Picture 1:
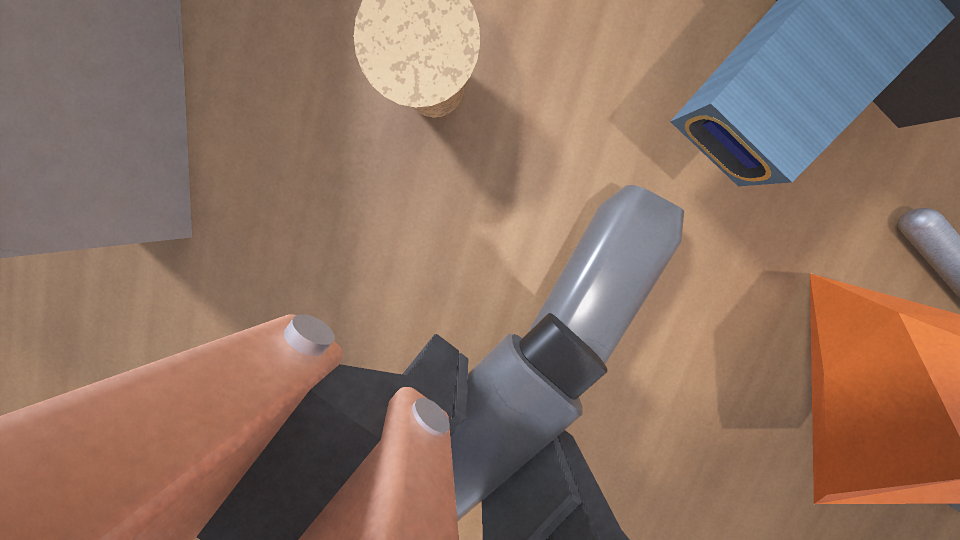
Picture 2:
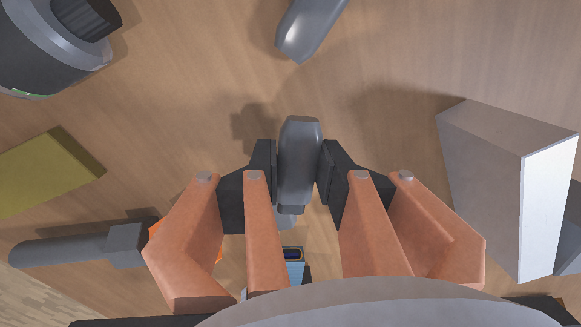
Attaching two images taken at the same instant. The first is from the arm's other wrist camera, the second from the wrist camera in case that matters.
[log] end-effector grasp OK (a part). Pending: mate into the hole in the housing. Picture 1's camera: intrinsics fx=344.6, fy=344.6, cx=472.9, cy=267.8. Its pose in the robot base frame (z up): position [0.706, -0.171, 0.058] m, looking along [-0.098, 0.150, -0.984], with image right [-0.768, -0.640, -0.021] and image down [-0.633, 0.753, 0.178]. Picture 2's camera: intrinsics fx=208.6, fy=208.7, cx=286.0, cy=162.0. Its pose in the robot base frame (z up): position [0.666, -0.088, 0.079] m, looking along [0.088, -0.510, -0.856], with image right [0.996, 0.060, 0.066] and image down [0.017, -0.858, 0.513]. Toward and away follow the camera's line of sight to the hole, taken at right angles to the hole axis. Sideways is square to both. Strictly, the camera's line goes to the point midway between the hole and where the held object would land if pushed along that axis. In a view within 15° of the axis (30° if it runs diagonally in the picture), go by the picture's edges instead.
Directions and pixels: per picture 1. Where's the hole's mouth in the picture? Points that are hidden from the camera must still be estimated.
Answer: (726, 149)
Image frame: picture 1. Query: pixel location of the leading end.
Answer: (578, 340)
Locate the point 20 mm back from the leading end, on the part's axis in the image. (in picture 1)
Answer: (500, 412)
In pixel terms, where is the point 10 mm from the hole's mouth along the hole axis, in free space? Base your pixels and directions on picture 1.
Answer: (682, 196)
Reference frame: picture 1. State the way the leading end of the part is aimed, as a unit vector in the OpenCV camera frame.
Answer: [0.67, -0.71, -0.20]
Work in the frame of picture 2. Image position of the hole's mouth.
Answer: (289, 253)
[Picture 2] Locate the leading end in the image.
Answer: (290, 210)
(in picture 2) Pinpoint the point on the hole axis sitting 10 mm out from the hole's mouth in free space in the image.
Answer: (291, 243)
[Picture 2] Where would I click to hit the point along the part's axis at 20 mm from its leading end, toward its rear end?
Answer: (295, 176)
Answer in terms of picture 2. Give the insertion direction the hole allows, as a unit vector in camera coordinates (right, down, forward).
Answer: [-0.06, 0.86, 0.51]
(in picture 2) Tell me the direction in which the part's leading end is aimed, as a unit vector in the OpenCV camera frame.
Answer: [-0.10, 0.88, 0.46]
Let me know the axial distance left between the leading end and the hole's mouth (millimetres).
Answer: 40.2
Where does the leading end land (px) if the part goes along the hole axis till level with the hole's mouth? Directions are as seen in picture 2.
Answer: (285, 258)
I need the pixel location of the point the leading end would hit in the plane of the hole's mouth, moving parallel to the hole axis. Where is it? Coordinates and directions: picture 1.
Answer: (752, 157)
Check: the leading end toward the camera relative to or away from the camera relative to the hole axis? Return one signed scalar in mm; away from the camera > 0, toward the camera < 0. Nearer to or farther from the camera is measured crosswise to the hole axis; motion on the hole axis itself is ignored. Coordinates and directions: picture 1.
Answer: -1.9
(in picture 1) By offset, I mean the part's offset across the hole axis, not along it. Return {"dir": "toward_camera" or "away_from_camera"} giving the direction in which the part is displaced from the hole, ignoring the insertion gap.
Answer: {"dir": "toward_camera"}
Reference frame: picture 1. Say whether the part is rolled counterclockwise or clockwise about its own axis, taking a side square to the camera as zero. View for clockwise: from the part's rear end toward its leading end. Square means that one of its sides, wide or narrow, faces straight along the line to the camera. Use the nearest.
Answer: Clockwise
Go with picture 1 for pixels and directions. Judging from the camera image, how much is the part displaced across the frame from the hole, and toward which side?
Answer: 3.8 mm toward the right
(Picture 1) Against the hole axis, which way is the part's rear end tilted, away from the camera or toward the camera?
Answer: Away
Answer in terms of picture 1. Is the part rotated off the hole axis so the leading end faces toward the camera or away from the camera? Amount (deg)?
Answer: 2° toward
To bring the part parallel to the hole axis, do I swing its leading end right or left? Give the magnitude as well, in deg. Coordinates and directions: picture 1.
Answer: 4° left
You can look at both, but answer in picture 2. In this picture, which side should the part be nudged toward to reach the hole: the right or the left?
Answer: It should be nudged toward the right.
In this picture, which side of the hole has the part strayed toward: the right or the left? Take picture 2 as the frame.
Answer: It has strayed toward the left.
